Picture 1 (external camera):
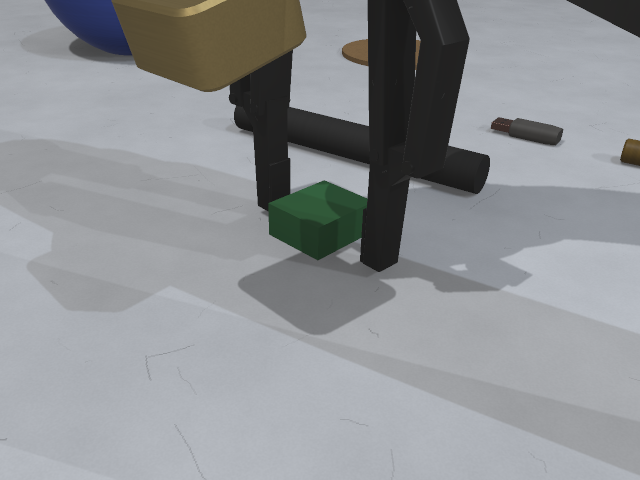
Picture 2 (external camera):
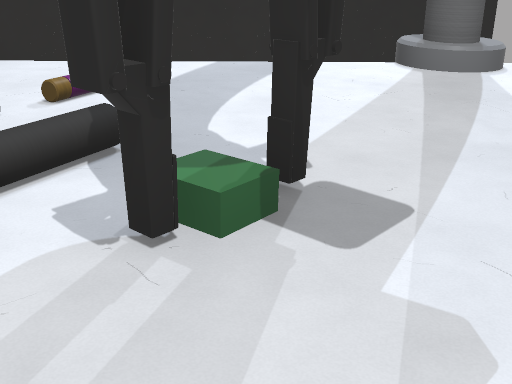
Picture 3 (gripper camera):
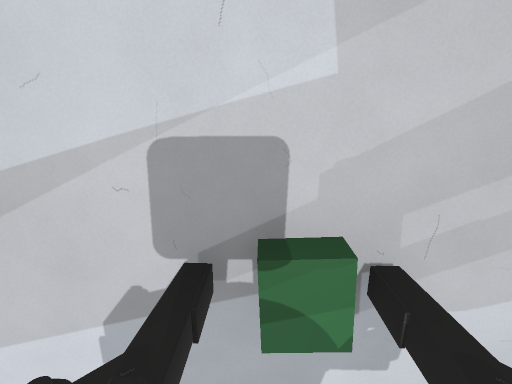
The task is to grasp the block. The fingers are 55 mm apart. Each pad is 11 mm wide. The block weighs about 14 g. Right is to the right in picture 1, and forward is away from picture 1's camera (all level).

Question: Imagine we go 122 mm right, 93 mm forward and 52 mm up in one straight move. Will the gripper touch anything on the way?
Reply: No
